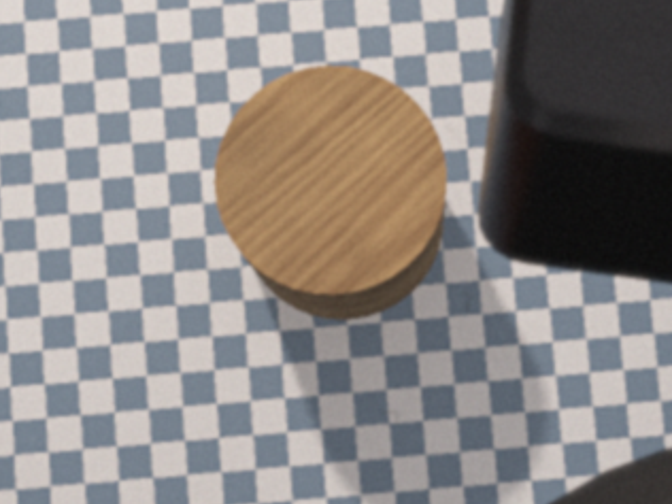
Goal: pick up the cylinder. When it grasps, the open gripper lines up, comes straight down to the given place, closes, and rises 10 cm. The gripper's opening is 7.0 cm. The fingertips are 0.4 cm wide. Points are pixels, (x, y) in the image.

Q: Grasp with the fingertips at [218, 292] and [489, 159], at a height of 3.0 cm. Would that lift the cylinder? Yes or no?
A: Yes
